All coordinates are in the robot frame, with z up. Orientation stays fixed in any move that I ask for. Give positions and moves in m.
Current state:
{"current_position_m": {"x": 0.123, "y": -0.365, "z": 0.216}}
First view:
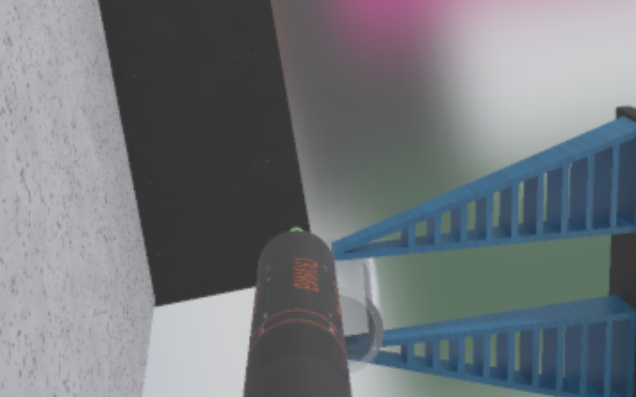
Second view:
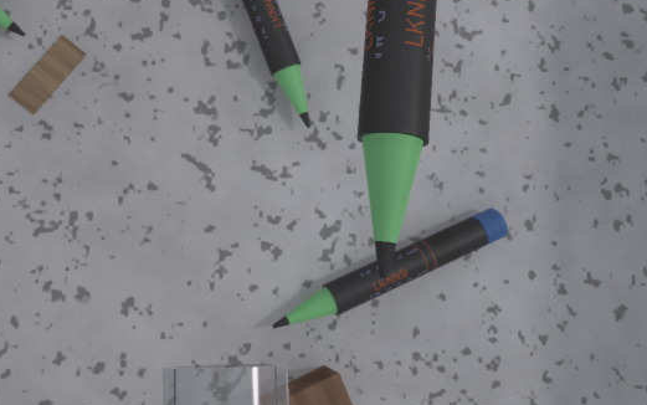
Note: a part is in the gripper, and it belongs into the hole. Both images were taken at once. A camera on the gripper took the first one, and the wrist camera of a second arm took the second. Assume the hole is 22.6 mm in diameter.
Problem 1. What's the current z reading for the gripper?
0.216 m
